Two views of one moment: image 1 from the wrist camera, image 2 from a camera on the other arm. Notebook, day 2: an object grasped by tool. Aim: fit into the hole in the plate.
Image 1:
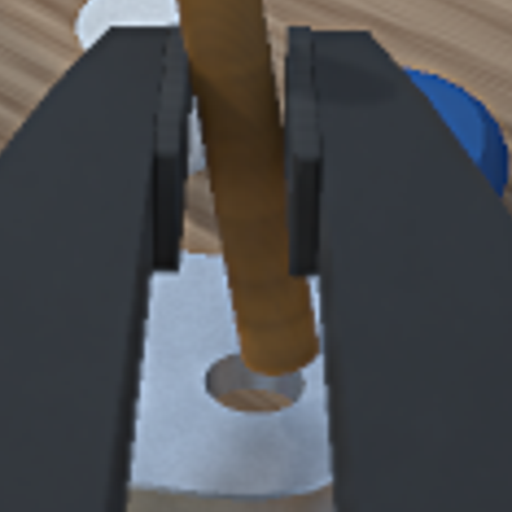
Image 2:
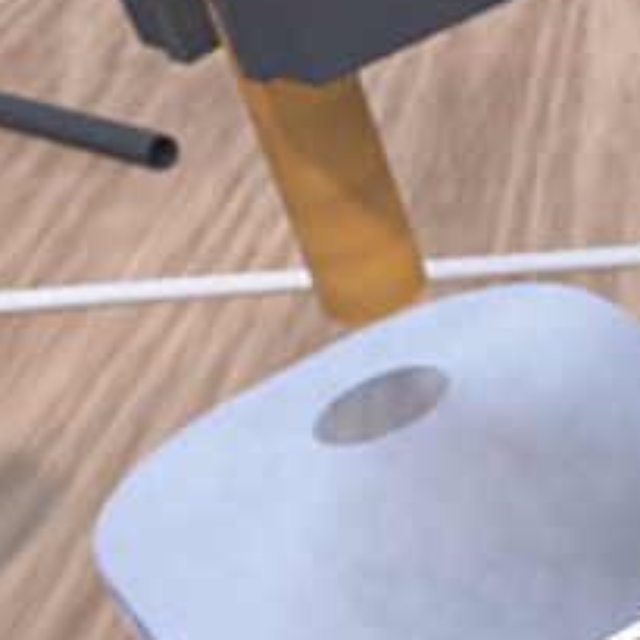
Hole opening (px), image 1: (254, 381)
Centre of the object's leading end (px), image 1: (280, 351)
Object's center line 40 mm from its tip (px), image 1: (221, 10)
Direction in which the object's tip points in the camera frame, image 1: [0.17, 0.94, 0.29]
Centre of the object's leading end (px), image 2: (374, 292)
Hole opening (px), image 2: (380, 405)
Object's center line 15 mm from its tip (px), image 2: (316, 128)
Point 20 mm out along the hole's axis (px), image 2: (279, 177)
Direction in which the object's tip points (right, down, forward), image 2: [0.24, 0.78, 0.58]
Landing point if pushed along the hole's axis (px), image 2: (408, 369)
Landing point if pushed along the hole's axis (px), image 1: (279, 406)
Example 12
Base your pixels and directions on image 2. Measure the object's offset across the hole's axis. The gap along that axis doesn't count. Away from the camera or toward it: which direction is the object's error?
Away from the camera.
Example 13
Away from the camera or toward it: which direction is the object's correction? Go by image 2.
Toward the camera.
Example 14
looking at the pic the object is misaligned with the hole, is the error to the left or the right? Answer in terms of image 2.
to the right
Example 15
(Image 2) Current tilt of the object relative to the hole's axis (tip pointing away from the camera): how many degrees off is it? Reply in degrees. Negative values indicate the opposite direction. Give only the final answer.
+9
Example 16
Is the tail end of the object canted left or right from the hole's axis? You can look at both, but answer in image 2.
Right
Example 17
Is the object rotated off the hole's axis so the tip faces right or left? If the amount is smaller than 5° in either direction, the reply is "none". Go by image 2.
none
